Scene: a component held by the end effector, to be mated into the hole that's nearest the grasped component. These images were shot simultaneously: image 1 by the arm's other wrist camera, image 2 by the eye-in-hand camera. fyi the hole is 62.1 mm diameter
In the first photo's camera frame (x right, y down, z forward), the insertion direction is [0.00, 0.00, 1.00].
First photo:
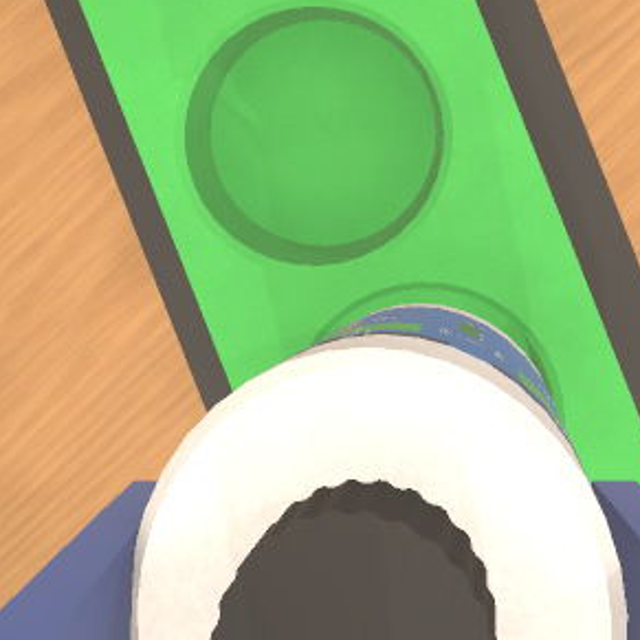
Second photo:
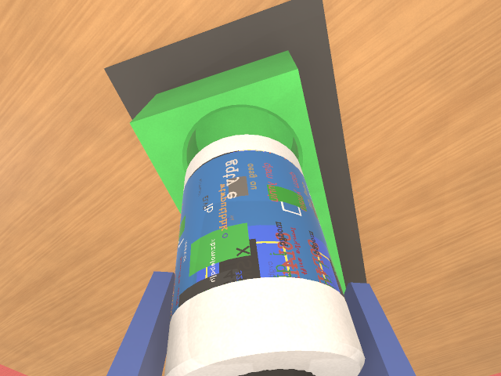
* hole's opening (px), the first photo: [425, 421]
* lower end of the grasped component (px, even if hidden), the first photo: [422, 440]
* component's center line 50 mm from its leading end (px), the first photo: [400, 509]
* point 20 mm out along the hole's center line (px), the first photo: [430, 455]
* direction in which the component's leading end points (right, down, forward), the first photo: [0.12, 0.16, 0.98]
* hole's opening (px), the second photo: [242, 163]
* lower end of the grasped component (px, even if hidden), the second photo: [243, 181]
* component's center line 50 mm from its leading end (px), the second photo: [253, 267]
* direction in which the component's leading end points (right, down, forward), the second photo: [-0.09, -0.68, 0.73]
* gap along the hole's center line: 15 mm
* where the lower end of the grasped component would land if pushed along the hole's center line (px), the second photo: [244, 166]
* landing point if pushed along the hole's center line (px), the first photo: [420, 414]

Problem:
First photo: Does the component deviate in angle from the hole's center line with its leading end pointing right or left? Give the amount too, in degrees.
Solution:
right, 5°

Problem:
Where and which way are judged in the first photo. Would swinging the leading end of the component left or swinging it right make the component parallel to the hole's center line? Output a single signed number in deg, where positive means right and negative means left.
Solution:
-5

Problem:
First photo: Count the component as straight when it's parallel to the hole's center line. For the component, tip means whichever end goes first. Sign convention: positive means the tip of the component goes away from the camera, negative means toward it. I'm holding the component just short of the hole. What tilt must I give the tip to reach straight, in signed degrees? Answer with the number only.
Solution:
-10

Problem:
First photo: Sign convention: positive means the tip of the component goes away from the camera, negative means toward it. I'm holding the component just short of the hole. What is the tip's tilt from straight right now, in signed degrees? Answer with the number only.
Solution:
10

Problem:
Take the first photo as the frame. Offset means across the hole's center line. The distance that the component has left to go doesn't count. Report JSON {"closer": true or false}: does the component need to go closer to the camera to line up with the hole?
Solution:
{"closer": false}

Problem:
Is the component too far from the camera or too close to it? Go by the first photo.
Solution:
Too close to the camera, by 2 mm.

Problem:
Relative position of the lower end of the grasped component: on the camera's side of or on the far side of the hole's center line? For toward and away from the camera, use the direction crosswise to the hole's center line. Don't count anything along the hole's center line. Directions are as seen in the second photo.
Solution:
far side
